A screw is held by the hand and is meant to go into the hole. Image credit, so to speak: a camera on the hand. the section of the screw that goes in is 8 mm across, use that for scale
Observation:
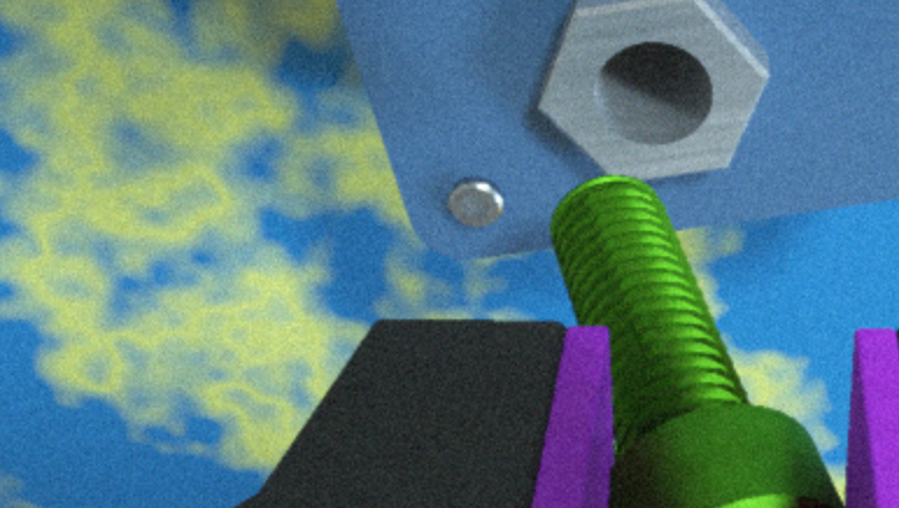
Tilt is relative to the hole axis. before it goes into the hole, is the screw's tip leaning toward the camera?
yes

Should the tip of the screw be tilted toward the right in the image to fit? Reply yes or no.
yes

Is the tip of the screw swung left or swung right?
It's swung left.

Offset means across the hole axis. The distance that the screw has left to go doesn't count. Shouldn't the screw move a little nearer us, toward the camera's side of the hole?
Yes

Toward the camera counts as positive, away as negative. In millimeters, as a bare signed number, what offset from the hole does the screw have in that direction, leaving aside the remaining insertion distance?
-5.6

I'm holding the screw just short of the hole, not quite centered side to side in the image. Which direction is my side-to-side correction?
Rightward.

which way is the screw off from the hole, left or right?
left

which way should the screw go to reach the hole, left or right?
right
